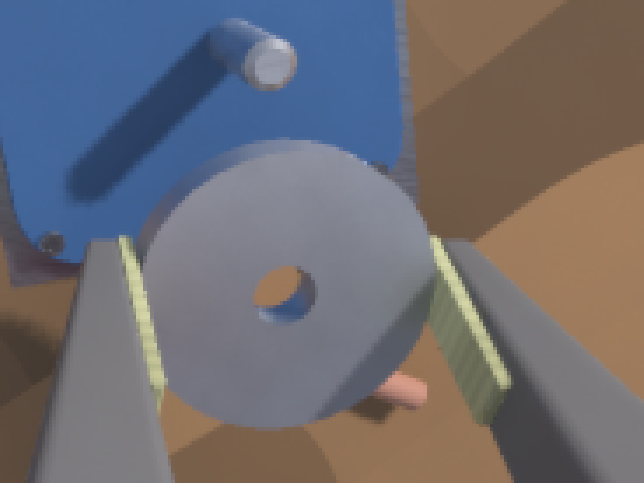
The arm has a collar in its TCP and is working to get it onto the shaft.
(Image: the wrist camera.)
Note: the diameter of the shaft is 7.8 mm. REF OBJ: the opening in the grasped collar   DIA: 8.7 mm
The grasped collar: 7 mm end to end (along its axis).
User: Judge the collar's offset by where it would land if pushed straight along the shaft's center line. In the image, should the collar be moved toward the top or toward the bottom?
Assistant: Top

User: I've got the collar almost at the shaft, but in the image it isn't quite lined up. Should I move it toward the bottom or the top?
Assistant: top
